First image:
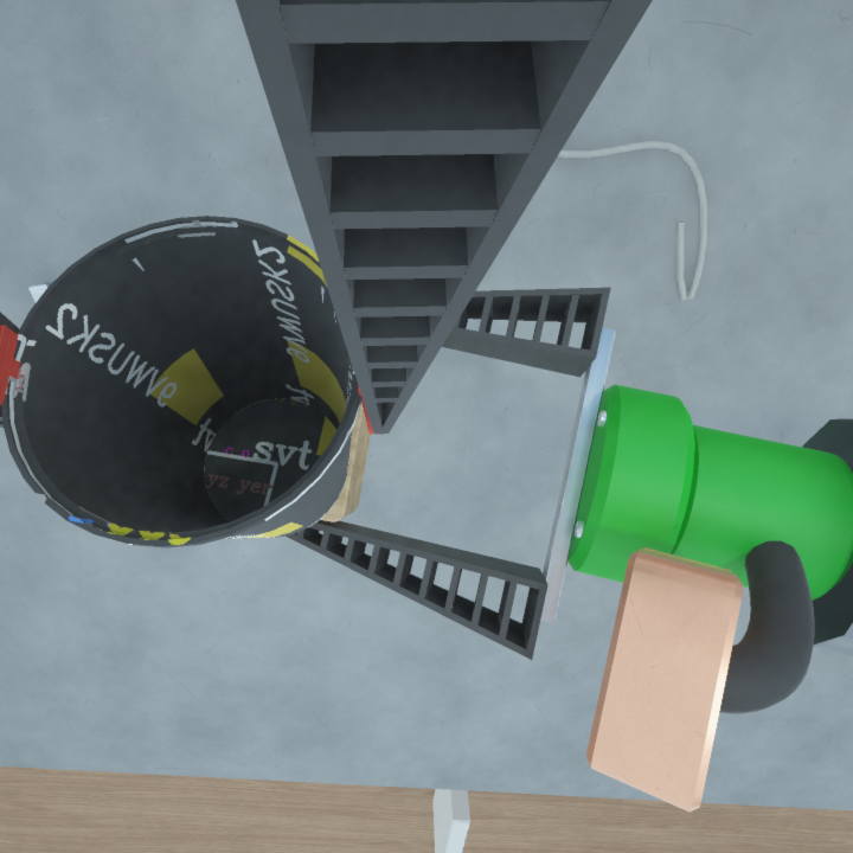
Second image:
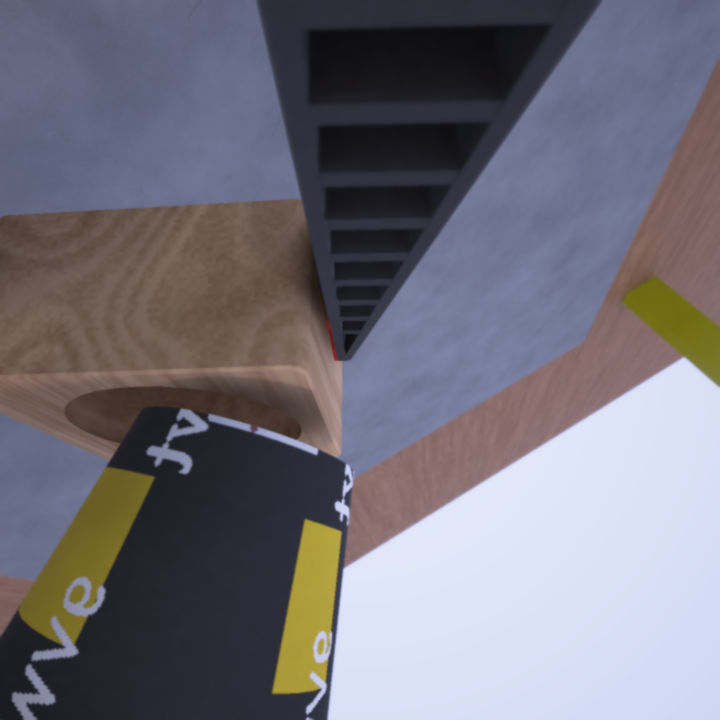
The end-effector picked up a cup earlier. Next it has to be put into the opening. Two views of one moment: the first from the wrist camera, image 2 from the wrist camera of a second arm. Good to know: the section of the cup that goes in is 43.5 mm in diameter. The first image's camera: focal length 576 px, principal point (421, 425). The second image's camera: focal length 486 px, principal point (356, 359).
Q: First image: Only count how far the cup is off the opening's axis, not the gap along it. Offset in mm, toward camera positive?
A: 9.9 mm
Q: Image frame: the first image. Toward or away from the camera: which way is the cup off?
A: Toward the camera
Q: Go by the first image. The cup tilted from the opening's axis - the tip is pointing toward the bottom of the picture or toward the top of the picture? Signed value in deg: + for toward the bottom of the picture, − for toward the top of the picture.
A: 14
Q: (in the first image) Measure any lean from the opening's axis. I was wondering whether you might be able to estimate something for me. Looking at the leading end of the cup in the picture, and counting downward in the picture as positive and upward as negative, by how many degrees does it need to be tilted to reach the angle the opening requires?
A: -14°
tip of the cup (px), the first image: (275, 464)
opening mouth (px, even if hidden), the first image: (263, 406)
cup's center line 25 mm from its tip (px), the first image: (253, 439)
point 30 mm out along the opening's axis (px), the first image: (231, 393)
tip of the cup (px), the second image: (249, 446)
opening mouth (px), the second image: (190, 428)
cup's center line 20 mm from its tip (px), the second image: (215, 549)
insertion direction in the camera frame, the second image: [0.00, -0.90, 0.43]
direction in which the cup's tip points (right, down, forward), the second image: [0.24, -0.90, 0.37]
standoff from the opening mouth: 7.0 mm
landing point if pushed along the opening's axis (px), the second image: (252, 413)
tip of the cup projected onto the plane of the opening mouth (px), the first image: (281, 464)
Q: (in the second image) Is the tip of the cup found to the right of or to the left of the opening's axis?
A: right
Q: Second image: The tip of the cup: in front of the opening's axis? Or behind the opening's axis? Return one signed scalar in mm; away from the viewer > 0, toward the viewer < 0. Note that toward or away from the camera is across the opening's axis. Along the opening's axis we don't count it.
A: -14.3
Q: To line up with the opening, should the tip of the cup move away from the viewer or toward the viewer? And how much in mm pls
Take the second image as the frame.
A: 14.3 mm away
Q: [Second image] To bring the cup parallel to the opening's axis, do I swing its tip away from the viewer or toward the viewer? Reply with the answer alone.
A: away
